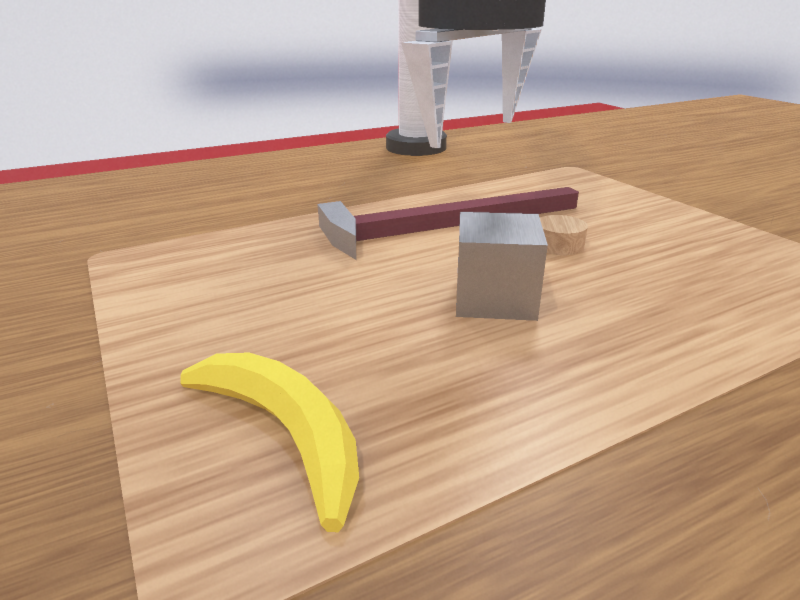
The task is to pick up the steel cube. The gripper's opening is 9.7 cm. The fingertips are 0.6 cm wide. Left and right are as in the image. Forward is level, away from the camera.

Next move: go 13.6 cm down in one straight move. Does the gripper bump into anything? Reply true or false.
true
